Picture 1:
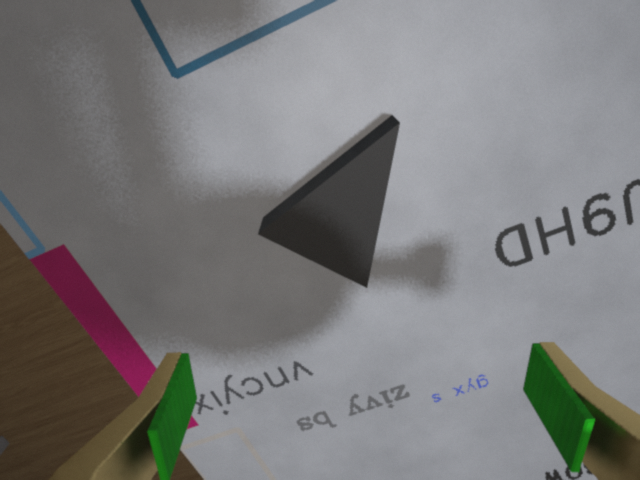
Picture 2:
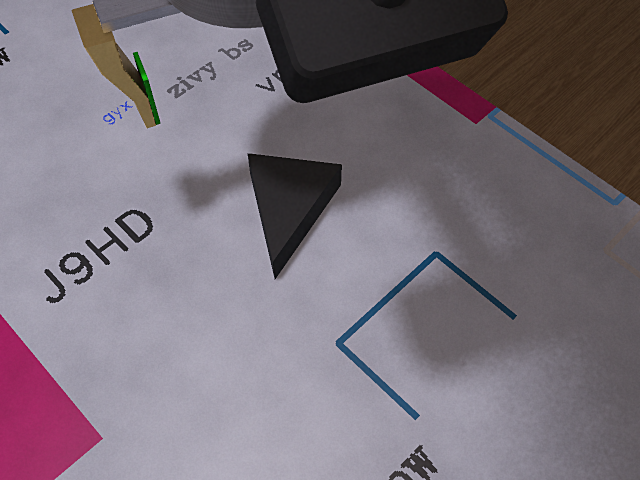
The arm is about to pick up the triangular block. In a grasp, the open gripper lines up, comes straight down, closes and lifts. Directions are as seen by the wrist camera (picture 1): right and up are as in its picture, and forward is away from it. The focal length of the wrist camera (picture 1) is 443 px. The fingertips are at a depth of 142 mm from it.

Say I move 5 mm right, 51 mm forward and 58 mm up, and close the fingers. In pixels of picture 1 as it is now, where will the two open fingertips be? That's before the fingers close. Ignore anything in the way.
(239, 206) and (483, 199)

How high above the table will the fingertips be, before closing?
13 mm

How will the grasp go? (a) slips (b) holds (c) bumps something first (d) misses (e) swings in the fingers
b
